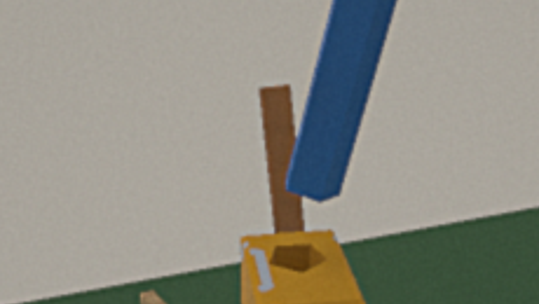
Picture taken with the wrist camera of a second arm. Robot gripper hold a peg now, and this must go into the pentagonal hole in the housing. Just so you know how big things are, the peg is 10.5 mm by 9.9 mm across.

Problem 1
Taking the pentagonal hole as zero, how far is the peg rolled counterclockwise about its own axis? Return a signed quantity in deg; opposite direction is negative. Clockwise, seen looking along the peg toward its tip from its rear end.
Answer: 8
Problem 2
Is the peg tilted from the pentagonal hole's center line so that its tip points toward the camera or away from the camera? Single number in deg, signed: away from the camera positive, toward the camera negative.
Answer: -3
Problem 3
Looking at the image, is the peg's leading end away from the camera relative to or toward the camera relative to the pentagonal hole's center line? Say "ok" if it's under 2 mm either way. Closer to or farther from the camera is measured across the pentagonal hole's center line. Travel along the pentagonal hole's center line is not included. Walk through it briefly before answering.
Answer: Tip at (310, 188), pentagonal hole at (296, 257)
Gap along the axis ≈ 11.8 mm
Pushed straight in, it lands at (309, 246)
Its miss has a component of 11.4 px away from the camera
Scale that way ≈ 2.68 px/mm
Offset = 11.4 / 2.68 = 4.3 mm
=> away
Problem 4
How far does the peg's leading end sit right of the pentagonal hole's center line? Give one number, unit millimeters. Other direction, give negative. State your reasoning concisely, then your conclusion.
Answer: Tip at (310, 188), pentagonal hole at (296, 257)
Gap along the axis ≈ 11.8 mm
Pushed straight in, it lands at (309, 246)
Its miss has a component of 11.8 px right
Scale that way ≈ 5.41 px/mm
Offset = 11.8 / 5.41 = 2.2 mm
=> 2.2
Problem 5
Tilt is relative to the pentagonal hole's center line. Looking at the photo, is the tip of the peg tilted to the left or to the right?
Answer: To the left.
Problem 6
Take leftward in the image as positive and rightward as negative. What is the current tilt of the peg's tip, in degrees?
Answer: 13°
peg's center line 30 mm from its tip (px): (355, 24)
